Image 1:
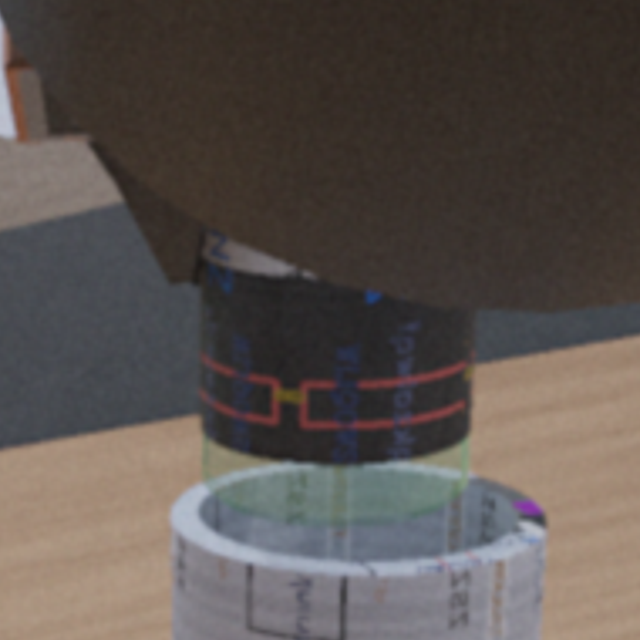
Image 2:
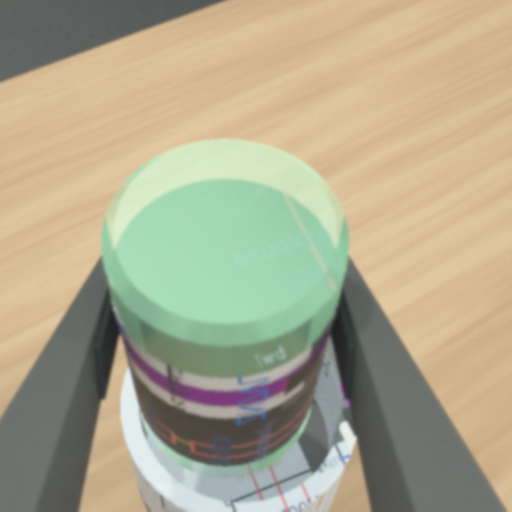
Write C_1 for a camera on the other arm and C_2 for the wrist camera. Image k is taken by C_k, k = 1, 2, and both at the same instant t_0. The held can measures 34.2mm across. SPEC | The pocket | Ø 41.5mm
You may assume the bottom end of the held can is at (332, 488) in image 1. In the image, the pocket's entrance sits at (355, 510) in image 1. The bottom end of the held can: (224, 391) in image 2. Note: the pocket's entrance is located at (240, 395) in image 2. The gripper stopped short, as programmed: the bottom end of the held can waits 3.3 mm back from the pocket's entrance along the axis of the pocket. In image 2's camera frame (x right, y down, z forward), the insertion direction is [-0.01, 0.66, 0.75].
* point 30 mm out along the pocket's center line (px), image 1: (362, 285)
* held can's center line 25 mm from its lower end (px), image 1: (337, 301)
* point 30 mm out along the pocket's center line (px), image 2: (244, 321)
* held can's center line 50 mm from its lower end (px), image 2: (225, 254)
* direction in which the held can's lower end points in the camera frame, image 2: [0.00, 0.63, 0.77]
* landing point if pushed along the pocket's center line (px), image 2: (224, 398)
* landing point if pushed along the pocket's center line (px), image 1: (332, 512)
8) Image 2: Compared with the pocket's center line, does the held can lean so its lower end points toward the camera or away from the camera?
away
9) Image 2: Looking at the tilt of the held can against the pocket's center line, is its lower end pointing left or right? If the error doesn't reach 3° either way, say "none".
none
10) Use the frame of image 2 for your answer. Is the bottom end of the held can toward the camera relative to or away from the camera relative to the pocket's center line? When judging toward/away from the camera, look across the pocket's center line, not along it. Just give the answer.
toward
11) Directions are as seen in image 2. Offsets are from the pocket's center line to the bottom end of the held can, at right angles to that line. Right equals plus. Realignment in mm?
3.1 mm
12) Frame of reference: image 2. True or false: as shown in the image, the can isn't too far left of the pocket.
False
